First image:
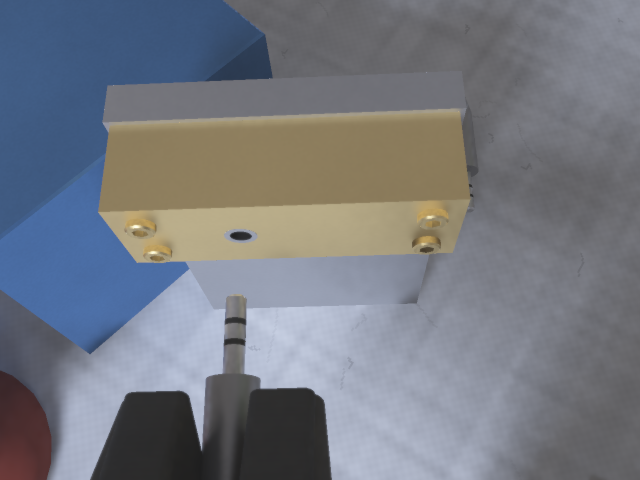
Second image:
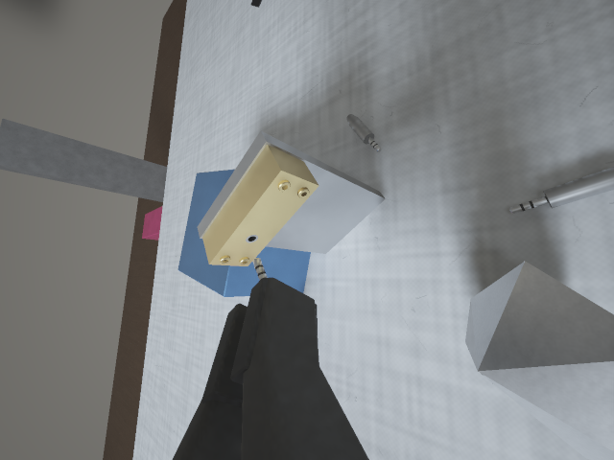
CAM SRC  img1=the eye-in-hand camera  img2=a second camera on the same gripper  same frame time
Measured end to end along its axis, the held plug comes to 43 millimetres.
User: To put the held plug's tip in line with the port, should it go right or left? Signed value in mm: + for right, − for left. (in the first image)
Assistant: 0.4
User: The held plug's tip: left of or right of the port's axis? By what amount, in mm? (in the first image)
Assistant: 0.4 mm left
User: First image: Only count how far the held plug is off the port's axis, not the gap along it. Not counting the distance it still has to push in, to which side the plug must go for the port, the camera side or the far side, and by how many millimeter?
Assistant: To the far side, 1.7 mm.
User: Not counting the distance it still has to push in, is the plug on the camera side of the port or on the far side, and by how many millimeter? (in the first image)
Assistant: On the camera side, 1.7 mm.
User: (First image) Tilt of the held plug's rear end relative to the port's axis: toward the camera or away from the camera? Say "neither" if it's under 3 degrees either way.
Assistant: neither
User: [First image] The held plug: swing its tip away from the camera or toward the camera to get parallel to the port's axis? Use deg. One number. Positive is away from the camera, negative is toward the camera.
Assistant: 0
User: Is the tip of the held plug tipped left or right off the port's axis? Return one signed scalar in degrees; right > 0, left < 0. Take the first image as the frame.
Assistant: 0
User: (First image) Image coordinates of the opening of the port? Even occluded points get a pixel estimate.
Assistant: (240, 235)
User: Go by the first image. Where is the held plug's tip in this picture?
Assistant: (236, 296)
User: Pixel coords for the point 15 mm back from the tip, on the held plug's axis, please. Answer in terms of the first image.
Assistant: (233, 385)
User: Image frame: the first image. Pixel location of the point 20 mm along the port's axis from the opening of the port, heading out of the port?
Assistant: (236, 346)
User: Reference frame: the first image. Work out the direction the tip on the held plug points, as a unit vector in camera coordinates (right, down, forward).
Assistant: [-0.01, -0.91, 0.41]
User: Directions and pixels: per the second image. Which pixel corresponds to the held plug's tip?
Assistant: (256, 259)
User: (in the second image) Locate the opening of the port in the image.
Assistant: (251, 238)
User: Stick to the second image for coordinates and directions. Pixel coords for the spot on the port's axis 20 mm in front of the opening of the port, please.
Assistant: (265, 274)
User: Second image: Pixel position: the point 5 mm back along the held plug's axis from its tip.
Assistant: (259, 268)
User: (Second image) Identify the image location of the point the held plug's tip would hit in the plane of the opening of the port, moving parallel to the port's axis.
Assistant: (248, 238)
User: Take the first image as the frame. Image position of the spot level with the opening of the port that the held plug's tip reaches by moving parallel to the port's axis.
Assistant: (238, 231)
